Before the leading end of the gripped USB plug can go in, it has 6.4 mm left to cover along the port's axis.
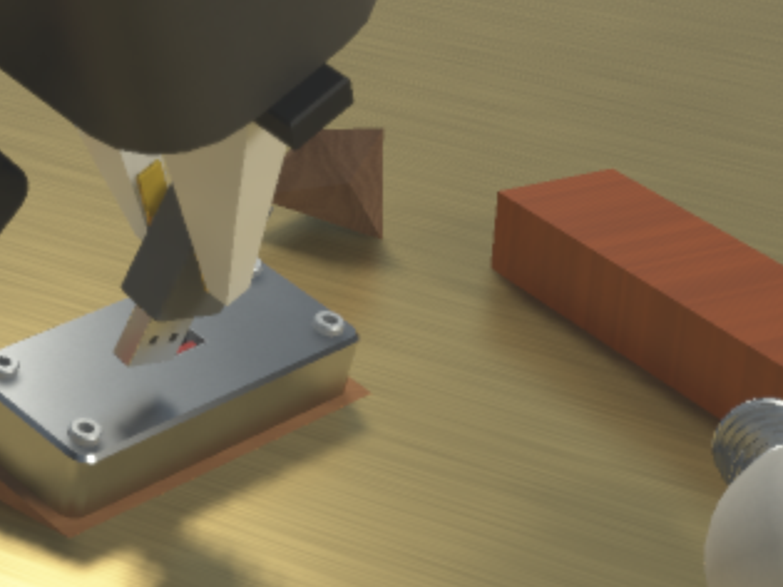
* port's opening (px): (173, 344)
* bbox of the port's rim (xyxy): [139, 327, 207, 362]
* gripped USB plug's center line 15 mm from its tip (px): (176, 288)
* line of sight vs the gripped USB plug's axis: 62.7 degrees
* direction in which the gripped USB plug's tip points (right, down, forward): [-0.38, 0.80, 0.47]
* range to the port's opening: 45.8 cm
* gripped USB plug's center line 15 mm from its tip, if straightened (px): (157, 287)
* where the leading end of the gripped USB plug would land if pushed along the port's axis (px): (135, 386)
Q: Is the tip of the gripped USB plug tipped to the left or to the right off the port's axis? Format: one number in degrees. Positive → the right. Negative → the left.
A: -12.1
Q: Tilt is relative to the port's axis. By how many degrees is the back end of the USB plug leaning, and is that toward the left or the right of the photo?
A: 12.1°, toward the right.
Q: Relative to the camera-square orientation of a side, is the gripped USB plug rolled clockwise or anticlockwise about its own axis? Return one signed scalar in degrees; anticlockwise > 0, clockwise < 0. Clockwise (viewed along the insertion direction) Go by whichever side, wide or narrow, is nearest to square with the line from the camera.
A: -33.4
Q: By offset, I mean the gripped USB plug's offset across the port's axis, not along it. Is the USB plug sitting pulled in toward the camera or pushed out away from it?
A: Pulled in toward the camera, 15.1 mm.
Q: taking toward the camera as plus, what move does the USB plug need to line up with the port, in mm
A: -15.1 mm
